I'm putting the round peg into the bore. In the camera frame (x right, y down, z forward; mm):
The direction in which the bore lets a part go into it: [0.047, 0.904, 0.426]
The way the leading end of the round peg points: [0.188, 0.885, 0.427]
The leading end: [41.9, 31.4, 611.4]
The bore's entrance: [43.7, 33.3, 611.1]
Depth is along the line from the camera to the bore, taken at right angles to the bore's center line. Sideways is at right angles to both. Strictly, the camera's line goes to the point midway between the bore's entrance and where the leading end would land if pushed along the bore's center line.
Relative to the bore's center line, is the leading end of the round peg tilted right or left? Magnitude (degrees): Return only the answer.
right, 8 degrees

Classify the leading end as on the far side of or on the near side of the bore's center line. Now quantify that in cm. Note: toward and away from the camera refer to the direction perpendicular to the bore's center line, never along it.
far side, 0.10 cm

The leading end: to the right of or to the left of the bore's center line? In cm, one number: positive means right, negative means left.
-0.17

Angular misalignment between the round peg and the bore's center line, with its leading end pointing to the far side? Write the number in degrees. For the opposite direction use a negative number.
1
